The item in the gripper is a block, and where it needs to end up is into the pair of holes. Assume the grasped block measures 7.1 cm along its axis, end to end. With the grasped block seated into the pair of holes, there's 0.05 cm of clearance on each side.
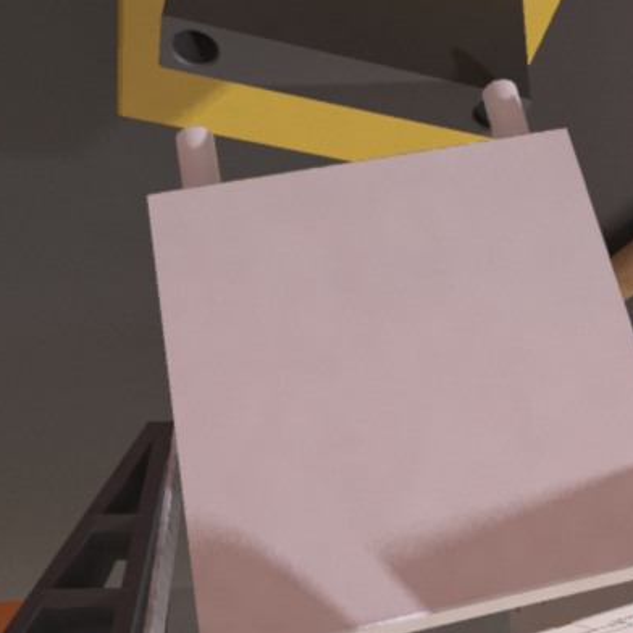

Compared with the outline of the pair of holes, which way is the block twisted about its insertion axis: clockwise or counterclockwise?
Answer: It's twisted counterclockwise.
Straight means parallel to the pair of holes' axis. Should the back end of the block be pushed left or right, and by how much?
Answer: Left, 13°
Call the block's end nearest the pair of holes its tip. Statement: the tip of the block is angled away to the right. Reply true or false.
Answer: false
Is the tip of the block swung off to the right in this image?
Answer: No.
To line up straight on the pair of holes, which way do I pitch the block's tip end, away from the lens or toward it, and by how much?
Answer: Away from the lens, 6°
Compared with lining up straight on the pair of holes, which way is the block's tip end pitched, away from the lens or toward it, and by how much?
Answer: Toward the lens, 6°
